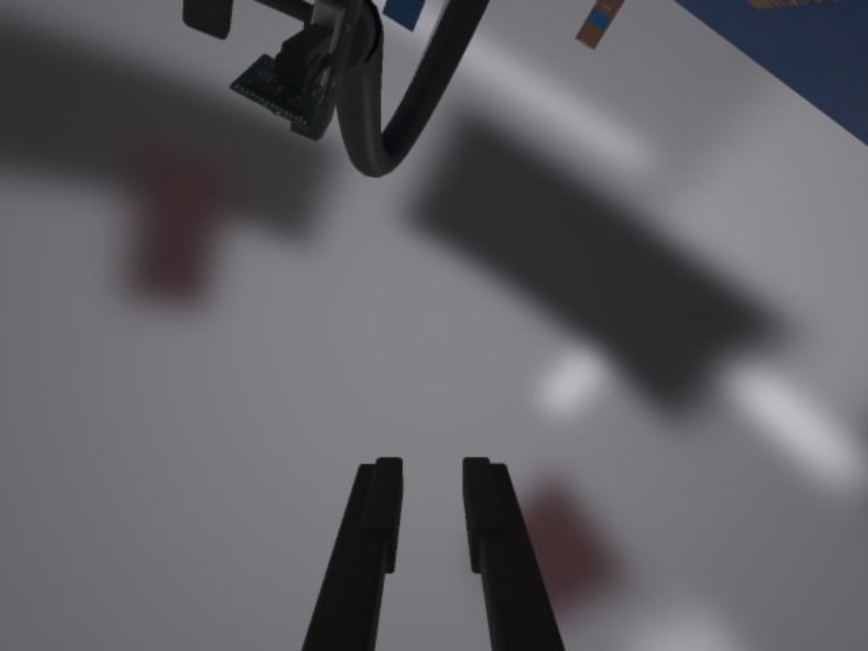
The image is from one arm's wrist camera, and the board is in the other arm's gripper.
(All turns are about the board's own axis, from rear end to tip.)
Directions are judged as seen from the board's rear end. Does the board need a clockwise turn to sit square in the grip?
yes
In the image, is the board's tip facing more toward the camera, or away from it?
toward
